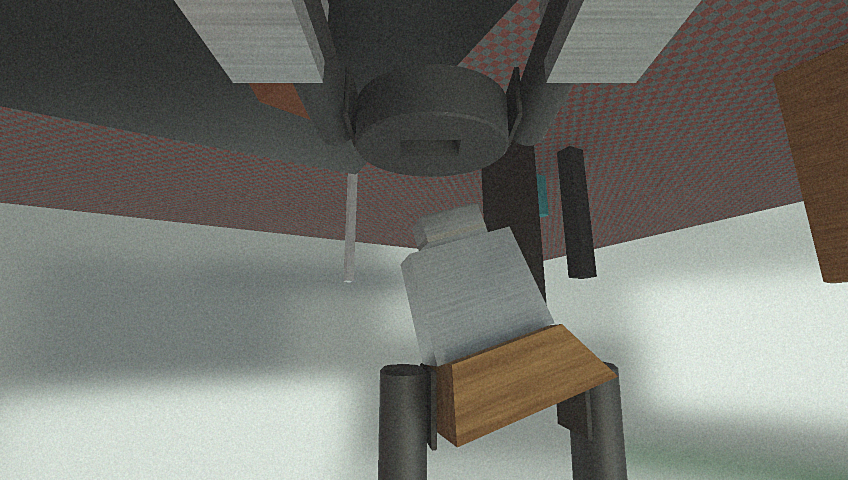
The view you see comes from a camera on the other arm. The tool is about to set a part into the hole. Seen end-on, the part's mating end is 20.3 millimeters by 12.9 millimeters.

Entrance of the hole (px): (429, 148)
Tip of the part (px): (443, 215)
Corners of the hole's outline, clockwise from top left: (399, 140), (461, 140), (457, 155), (401, 155)
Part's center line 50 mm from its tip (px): (493, 362)
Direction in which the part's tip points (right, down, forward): [-0.30, -0.94, 0.18]
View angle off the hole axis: 66°
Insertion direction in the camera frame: [0.00, -0.98, 0.19]
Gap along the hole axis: 24 mm
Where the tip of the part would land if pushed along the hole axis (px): (442, 148)
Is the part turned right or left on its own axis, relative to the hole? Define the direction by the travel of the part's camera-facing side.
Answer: Right
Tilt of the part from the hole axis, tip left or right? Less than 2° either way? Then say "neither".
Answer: Left
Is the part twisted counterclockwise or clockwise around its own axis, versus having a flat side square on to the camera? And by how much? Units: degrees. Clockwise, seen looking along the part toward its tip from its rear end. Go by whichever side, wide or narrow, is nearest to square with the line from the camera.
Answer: Clockwise, 21°
